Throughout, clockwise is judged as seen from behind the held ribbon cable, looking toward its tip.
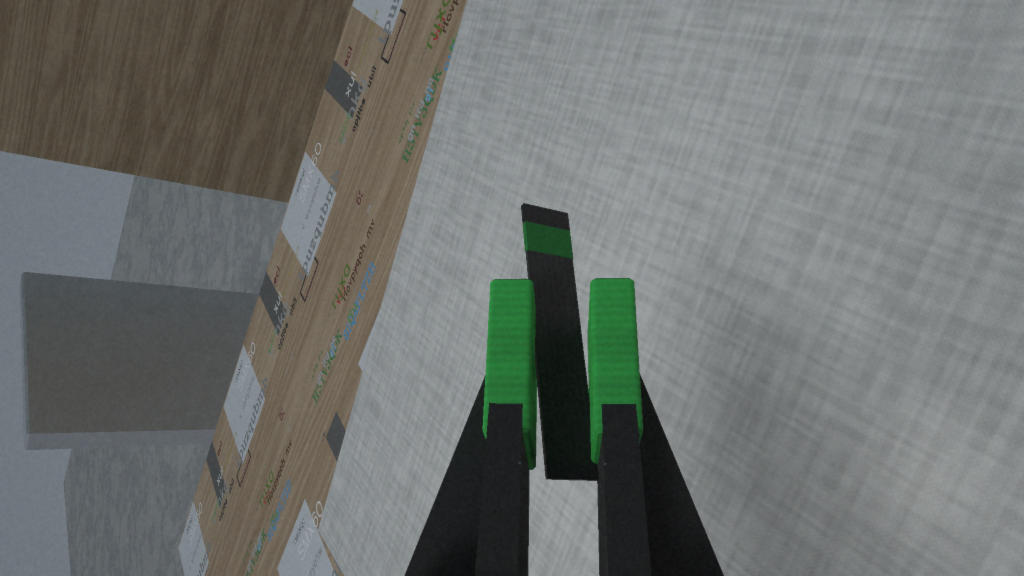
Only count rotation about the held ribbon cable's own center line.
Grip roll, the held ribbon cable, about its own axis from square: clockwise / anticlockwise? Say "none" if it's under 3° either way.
clockwise
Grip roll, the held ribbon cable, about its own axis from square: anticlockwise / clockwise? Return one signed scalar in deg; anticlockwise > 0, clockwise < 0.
-32.1
